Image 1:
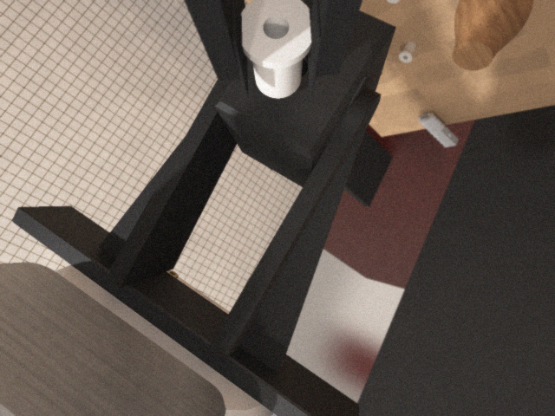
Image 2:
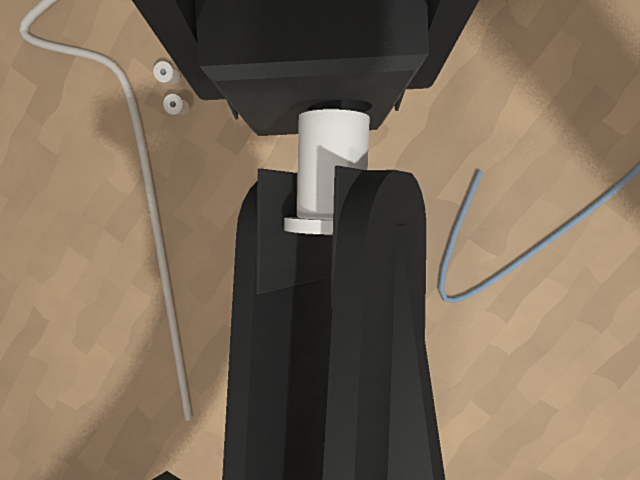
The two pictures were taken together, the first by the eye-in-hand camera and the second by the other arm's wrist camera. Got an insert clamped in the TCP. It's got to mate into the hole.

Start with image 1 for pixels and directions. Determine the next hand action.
Swing the insert's rear end 4° left, pivoting on its tip. Move the insert 3.1 mm right and 5.6 mm away from the camera. Then slide it straight in.
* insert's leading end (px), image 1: [278, 76]
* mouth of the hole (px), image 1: [288, 60]
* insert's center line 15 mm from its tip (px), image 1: [276, 37]
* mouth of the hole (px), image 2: [339, 108]
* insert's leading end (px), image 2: [334, 117]
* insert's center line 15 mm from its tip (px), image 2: [331, 212]
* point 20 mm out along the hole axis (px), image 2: [344, 224]
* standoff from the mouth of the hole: 2.9 mm
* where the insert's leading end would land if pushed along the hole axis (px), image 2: [333, 99]
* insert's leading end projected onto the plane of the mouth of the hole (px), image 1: [279, 83]
